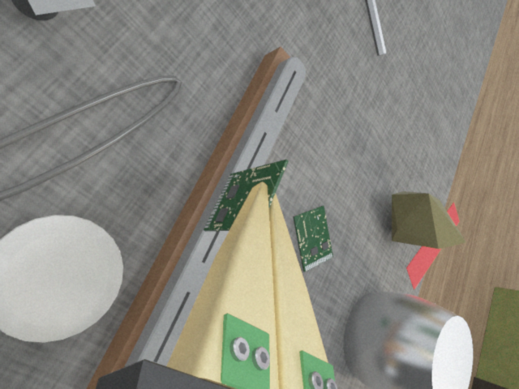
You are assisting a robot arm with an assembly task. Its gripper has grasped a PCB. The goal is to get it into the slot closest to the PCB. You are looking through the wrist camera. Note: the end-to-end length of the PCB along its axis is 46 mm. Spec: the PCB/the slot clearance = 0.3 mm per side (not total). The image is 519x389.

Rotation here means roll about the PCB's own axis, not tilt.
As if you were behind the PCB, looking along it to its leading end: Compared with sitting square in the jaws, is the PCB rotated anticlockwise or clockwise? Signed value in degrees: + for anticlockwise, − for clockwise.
0

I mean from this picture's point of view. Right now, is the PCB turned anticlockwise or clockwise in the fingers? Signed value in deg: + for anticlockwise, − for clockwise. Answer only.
0
